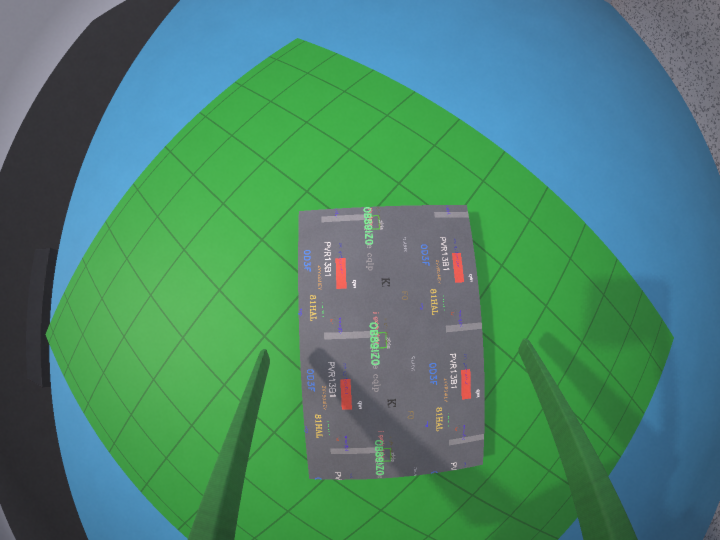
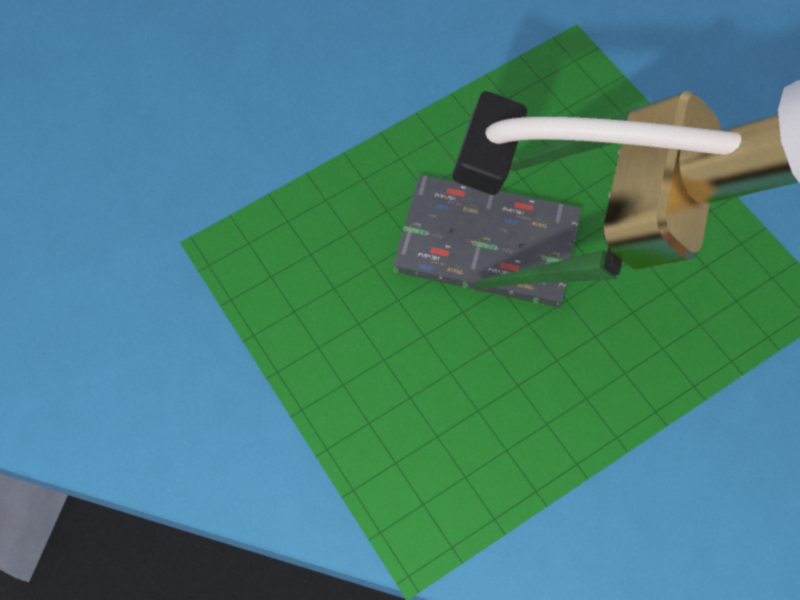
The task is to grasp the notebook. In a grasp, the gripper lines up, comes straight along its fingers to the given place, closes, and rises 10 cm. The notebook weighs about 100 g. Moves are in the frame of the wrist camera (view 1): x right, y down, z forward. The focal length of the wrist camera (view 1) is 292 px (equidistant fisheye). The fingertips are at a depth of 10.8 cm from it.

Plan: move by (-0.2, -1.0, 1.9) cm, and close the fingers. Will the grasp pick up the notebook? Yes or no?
No

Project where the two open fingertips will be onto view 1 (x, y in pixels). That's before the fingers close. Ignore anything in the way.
(276, 321) and (499, 314)
